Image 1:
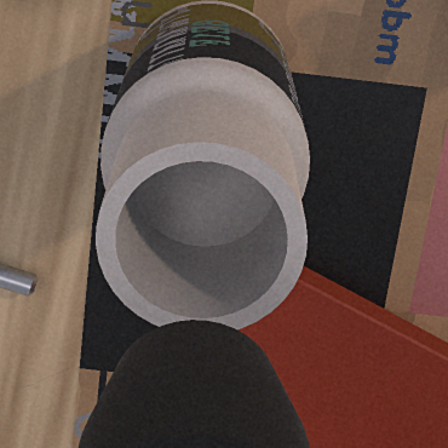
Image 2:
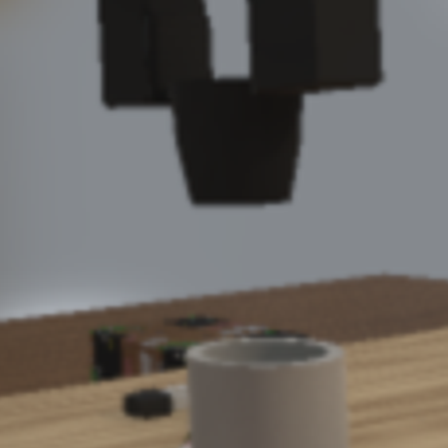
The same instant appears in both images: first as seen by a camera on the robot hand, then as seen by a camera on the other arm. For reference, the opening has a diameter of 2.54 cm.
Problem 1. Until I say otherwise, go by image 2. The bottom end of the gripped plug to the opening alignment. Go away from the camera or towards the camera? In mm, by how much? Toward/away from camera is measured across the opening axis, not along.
Away, 3.7 mm
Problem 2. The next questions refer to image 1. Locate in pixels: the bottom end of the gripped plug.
[194, 392]
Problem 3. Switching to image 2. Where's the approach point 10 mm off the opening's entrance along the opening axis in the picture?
[261, 301]
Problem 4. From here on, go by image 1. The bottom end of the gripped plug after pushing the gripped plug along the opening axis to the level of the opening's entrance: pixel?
[200, 271]
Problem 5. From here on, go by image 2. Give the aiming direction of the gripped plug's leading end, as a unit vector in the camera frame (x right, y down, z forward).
[0.05, 1.00, 0.04]
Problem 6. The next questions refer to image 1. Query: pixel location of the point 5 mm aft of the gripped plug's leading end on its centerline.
[194, 419]
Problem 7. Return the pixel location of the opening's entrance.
[201, 241]
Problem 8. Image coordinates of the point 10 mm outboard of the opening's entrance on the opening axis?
[199, 274]
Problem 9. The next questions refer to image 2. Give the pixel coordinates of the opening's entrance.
[264, 351]
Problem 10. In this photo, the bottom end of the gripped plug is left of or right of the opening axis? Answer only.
Left
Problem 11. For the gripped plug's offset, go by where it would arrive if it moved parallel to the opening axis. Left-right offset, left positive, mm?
3.2 mm
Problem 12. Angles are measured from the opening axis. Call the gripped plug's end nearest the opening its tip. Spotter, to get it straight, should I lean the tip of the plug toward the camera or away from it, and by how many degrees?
Toward the camera, 1.7°
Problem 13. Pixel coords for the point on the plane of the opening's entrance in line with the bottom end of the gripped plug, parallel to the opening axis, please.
[247, 354]
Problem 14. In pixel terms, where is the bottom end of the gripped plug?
[240, 202]
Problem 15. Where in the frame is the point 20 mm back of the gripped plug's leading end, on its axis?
[236, 101]
